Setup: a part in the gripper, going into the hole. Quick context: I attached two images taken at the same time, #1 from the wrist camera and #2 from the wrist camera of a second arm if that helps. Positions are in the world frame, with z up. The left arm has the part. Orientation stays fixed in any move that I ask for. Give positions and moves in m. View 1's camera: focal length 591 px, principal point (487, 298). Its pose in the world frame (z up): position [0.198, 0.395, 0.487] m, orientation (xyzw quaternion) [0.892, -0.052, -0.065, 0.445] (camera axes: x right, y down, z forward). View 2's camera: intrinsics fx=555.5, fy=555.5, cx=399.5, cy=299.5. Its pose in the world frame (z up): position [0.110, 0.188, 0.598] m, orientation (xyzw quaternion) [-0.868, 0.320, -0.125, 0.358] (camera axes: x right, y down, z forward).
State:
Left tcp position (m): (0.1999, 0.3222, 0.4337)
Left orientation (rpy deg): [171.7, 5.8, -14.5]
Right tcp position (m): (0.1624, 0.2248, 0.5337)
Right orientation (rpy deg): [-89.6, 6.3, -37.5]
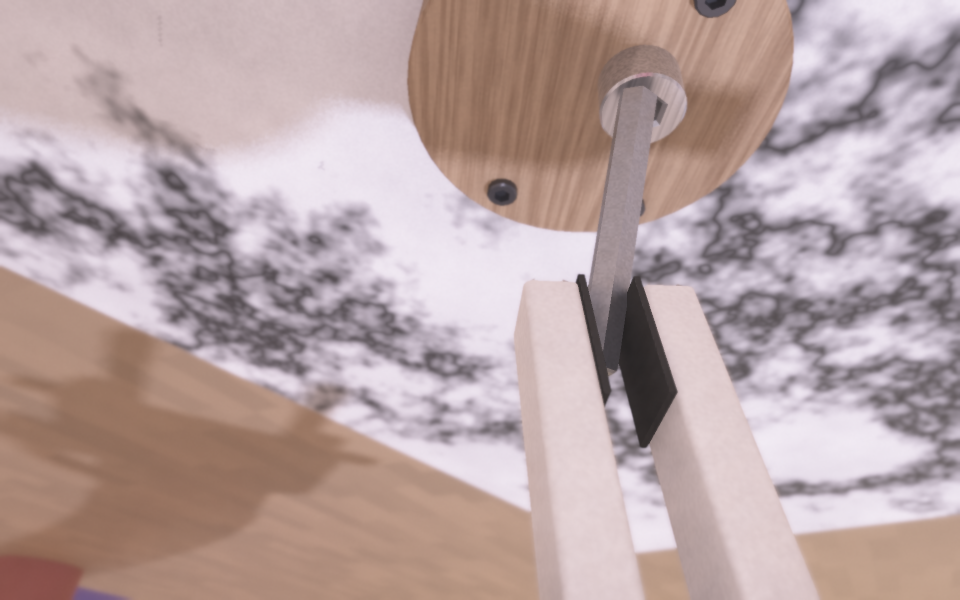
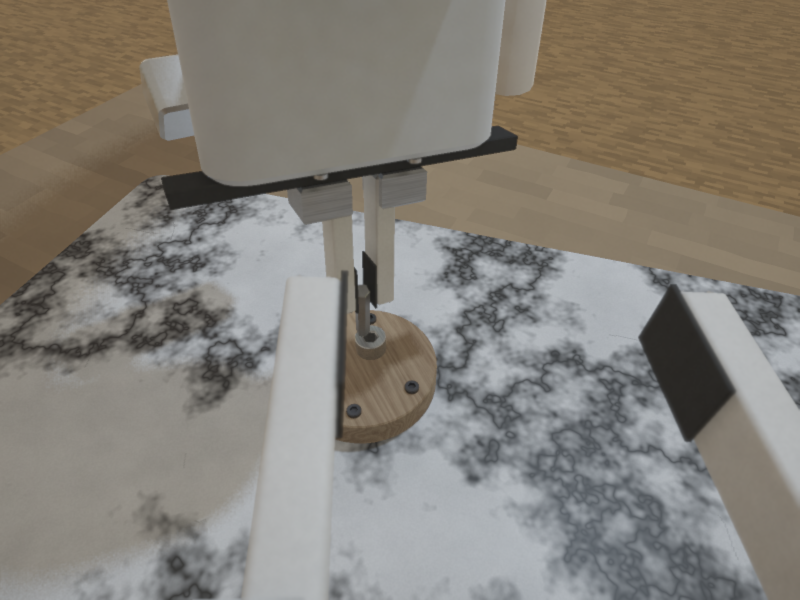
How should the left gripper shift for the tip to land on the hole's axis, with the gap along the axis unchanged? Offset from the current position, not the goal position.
(0.0011, -0.0042, 0.0000)

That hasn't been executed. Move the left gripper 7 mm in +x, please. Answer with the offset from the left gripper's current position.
(0.0070, 0.0000, 0.0000)
